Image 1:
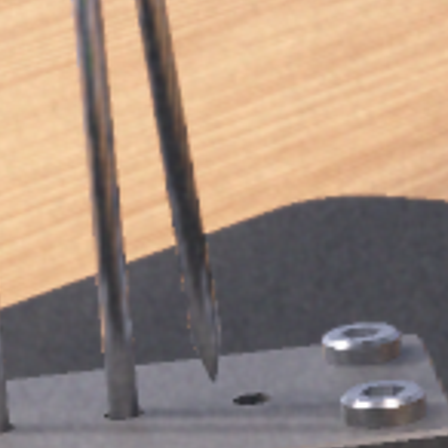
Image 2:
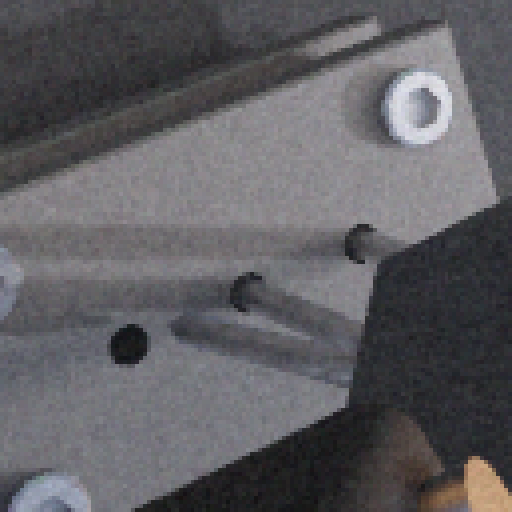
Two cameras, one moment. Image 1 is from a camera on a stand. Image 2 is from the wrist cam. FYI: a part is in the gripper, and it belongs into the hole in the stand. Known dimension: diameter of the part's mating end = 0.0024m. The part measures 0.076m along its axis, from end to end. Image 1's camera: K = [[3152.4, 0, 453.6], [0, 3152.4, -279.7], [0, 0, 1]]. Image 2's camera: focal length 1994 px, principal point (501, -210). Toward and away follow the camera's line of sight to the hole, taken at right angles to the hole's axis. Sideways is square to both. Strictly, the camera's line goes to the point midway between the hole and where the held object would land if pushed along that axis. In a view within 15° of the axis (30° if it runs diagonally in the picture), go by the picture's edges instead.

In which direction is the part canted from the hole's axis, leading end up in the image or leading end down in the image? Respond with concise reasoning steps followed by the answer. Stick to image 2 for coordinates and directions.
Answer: Leading end at (170, 324)
20 mm back along its center line: (281, 352)
If it were straight, that would be at (266, 374)
The difference has a component of 26.9 px up in the image
At about 15.52 px/mm, that's 26.9 / 15.52 = 1.7 mm
Its tail end leans asin(1.7 / 20) = 5° that way, so its leading end points down in the image
So: down
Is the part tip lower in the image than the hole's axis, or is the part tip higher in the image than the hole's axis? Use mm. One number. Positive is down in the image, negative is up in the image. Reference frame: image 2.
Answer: -2.8
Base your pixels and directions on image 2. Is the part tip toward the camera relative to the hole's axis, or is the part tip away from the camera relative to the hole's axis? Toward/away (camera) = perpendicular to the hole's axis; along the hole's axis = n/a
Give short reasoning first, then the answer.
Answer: Image 2: leading end at (170, 324), hole at (129, 345)
Image 1: leading end at (213, 381), hole at (252, 399)
Let g be the gap along the axis, d the offset away from image 2's camera, and s the offset downward in image 2
s ≈ -2.8 mm
In image 2 it looks 1.9 mm out along the axis: 0.35 g + 0.94 d + 0.02 s = 1.9
In image 1 it looks 1.7 mm out along the axis: 0.96 g + 0.2 d + 0.18 s = 1.7
Solving: g = 2.0 mm, d = 1.3 mm
So: away
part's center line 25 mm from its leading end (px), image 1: (162, 77)
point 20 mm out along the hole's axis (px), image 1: (230, 152)
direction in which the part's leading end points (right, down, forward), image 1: [0.15, 0.98, 0.12]
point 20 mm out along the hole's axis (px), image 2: (219, 398)
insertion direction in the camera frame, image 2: [-0.47, 0.07, 0.88]
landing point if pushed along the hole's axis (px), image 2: (161, 319)
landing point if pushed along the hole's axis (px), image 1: (216, 406)
